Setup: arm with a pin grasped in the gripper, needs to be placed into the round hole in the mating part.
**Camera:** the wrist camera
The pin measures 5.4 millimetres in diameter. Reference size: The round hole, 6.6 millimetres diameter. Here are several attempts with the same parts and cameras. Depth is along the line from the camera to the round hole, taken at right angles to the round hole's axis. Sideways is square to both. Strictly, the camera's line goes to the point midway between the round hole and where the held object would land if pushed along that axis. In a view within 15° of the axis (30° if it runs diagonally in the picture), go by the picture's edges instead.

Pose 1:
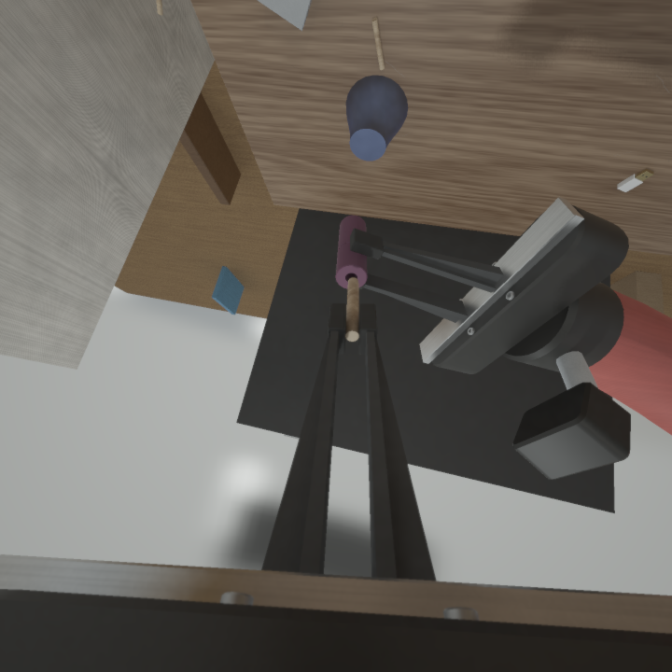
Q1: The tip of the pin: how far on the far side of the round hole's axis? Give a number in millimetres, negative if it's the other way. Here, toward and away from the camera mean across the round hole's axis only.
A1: -3.4
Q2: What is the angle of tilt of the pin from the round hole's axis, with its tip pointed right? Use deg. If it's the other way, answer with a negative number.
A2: 0
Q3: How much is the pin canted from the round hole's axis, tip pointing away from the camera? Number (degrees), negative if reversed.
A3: 11
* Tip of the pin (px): (353, 282)

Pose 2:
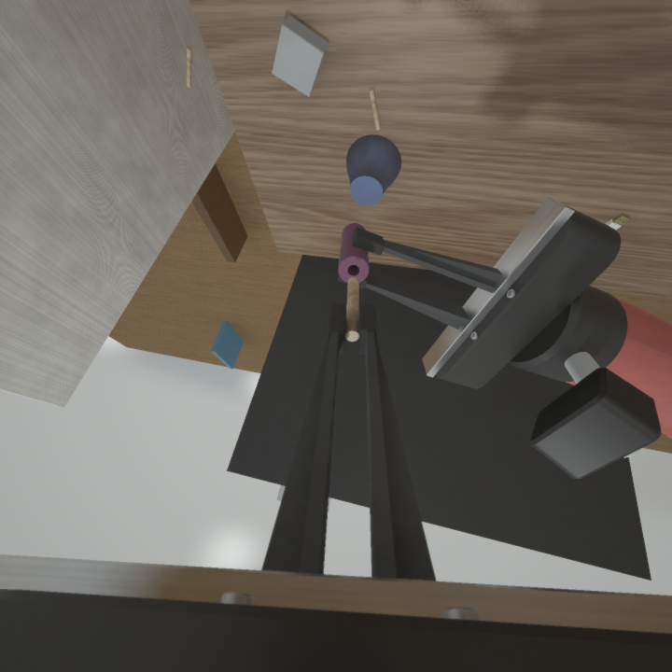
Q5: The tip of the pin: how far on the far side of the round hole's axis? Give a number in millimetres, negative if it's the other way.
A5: 0.0
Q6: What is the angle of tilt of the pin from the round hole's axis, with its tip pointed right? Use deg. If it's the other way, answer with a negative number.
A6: 0
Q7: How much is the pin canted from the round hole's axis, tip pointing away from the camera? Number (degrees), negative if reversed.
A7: 0
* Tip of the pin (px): (353, 282)

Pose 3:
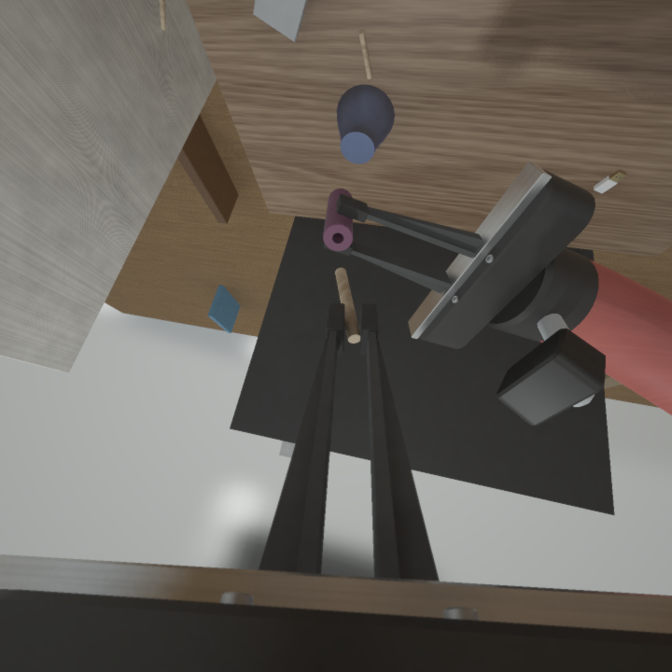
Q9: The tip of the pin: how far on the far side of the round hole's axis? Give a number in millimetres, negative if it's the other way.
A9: 1.3
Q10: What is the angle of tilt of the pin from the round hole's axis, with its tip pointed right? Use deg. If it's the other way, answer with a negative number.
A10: -9
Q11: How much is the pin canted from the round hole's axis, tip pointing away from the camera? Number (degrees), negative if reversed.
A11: -3
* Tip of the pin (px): (340, 272)

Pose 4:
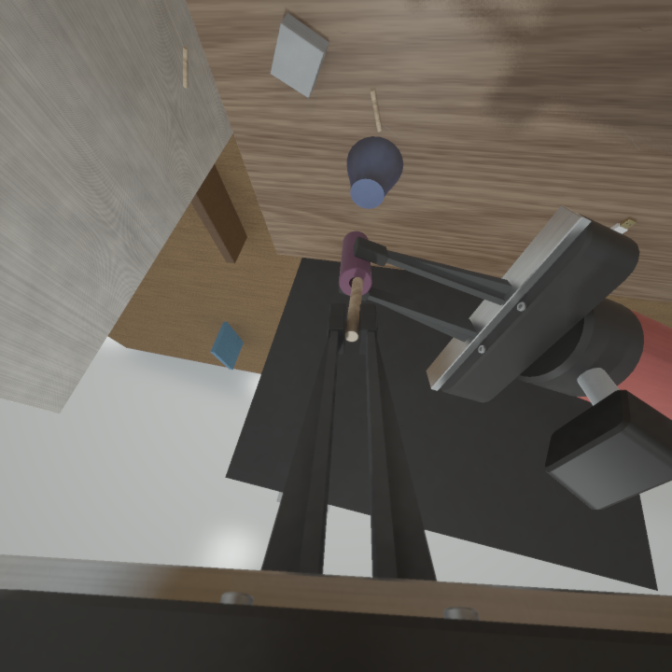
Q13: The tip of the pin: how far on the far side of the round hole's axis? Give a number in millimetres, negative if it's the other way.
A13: -0.9
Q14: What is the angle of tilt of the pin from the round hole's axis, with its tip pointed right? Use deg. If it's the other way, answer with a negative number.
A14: 3
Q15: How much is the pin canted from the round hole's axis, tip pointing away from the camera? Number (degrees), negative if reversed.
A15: -1
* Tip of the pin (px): (357, 281)

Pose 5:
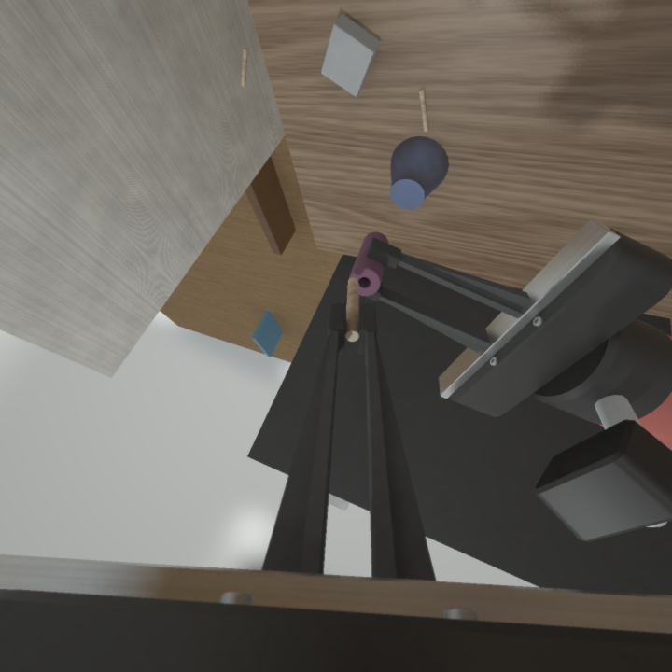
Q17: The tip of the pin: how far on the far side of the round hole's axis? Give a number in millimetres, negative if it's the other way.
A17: -1.5
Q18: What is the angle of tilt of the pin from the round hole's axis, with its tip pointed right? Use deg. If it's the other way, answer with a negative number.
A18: -9
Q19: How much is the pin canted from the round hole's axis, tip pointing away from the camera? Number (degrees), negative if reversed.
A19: 3
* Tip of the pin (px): (353, 282)

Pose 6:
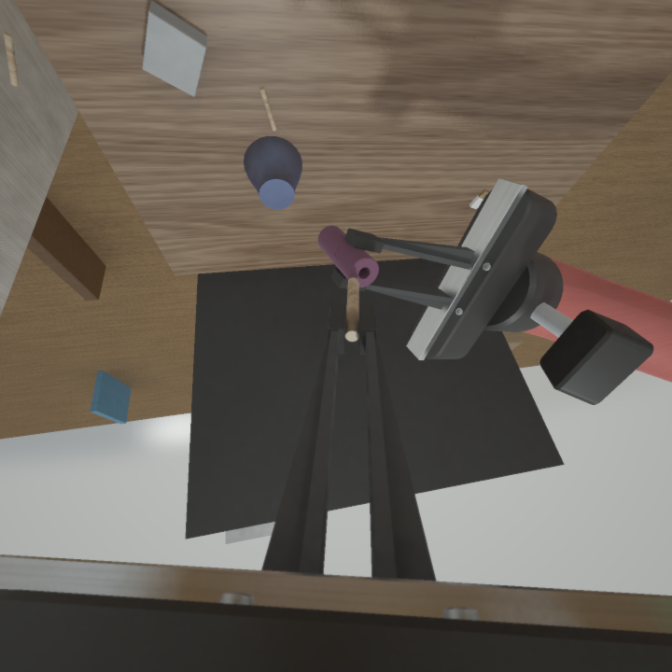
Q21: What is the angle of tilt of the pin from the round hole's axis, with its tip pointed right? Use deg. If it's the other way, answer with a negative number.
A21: 19
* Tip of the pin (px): (353, 282)

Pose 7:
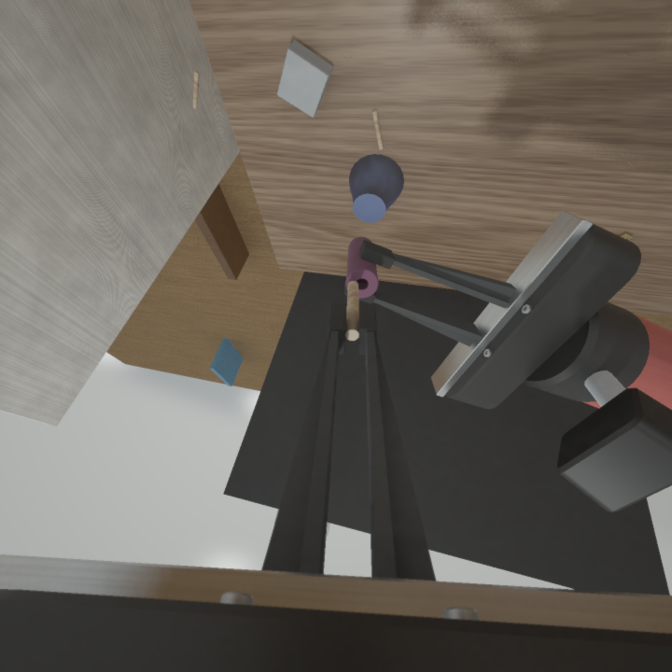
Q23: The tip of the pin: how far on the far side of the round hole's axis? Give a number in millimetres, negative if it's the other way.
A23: -0.3
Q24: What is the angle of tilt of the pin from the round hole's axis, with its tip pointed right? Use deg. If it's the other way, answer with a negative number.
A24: 0
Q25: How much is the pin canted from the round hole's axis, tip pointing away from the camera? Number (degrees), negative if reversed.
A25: 0
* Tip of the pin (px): (353, 285)

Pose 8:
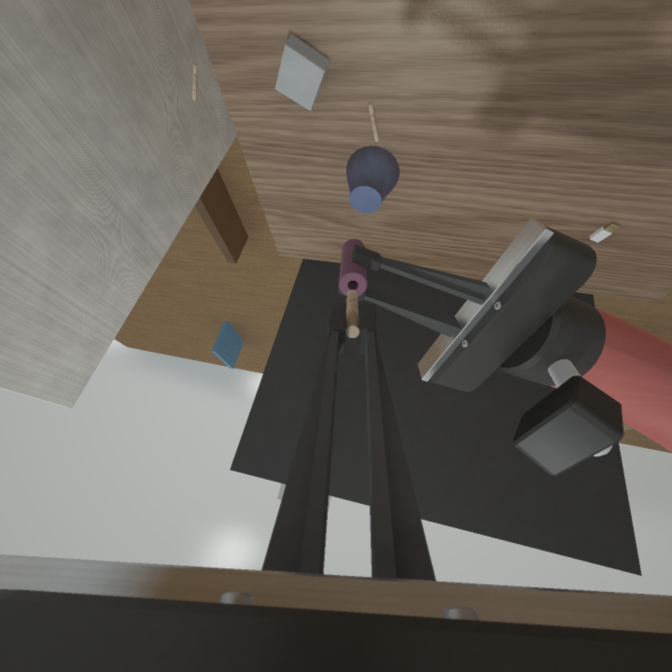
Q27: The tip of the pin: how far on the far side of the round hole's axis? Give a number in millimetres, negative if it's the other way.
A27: -7.2
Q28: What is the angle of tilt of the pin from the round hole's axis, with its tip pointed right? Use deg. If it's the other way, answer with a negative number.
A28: -1
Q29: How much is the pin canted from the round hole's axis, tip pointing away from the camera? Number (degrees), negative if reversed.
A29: 12
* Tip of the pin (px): (352, 294)
